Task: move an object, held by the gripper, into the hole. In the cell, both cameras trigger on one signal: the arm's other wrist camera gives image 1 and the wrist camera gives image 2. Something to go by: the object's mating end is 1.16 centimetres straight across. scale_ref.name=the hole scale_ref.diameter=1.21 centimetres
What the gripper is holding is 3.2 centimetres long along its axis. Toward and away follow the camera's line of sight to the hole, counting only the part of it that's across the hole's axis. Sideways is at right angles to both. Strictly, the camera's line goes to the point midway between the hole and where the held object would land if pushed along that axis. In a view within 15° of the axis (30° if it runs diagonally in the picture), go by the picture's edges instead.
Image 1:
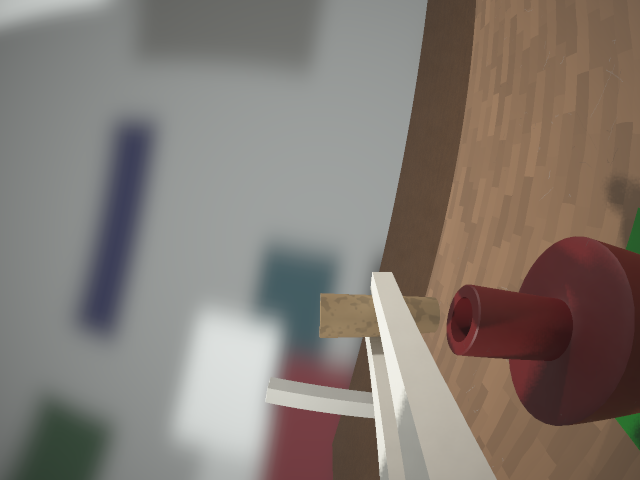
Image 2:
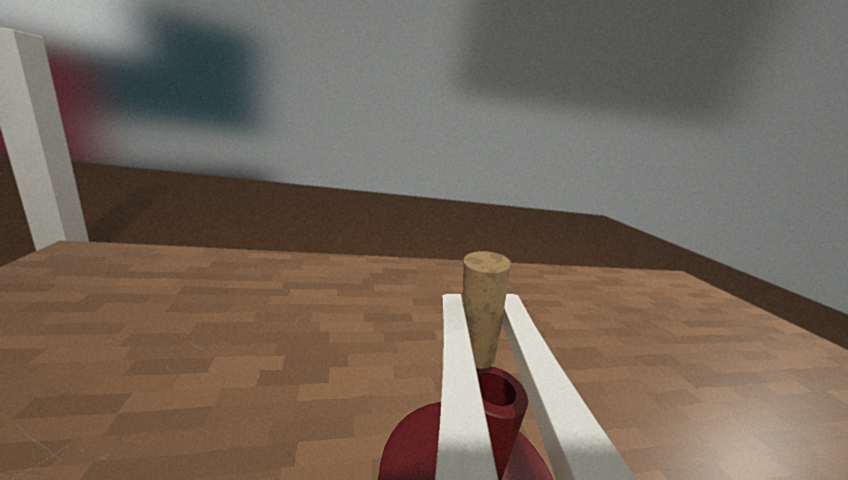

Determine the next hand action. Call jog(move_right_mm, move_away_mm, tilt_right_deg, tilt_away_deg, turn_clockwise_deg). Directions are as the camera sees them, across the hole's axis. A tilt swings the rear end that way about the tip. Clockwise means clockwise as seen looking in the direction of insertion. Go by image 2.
jog(7.0, -5.4, 7, 6, 0)
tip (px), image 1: x=433, y=314
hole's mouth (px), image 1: x=461, y=319
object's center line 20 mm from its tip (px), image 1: x=364, y=315
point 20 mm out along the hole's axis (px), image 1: x=390, y=309
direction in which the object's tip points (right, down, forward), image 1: [1.00, 0.02, 0.01]
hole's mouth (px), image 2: x=495, y=388
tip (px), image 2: x=478, y=355
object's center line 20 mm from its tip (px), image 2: x=483, y=300
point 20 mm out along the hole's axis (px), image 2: x=512, y=330
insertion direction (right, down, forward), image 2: [-0.15, 0.93, 0.34]
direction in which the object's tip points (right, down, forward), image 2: [0.00, 0.92, 0.40]
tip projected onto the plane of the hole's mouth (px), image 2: x=475, y=367
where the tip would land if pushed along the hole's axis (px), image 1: x=447, y=316
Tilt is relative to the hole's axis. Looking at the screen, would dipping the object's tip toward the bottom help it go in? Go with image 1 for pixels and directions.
Yes
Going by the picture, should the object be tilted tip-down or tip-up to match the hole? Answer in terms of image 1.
tip-down
